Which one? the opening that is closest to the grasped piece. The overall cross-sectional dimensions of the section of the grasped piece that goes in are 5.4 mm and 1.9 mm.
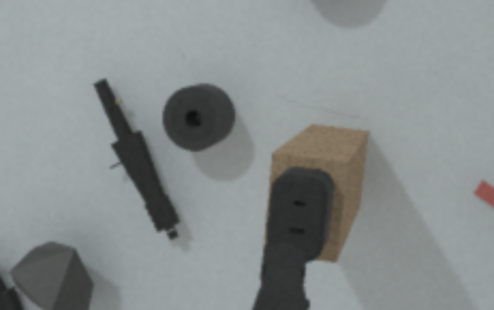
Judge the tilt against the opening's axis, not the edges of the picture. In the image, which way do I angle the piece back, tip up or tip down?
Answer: Tip down
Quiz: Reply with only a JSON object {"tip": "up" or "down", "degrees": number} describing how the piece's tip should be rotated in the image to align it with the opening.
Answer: {"tip": "down", "degrees": 6}
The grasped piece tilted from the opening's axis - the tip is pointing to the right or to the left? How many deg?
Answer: 9° left
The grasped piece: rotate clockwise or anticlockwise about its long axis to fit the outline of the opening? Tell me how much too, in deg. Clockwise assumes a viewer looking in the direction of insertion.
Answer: Unclear from this view: somewhere between 25° clockwise and 8° anticlockwise. I'd look again from closer, or from another side.
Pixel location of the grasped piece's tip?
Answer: (284, 247)
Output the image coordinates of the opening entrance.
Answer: (296, 231)
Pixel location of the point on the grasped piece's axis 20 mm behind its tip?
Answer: (282, 273)
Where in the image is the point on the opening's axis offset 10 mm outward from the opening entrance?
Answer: (291, 238)
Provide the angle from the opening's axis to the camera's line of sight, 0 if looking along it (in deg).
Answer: 18
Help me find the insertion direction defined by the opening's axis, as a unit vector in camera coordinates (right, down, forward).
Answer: [0.19, -0.16, 0.97]
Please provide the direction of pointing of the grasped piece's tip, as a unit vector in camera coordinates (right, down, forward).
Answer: [0.03, -0.28, 0.96]
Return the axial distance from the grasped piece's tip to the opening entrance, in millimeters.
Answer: 24.0
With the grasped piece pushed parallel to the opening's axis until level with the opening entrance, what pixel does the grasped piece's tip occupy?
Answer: (298, 228)
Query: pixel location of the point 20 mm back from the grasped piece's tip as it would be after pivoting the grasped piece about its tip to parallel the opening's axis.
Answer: (271, 265)
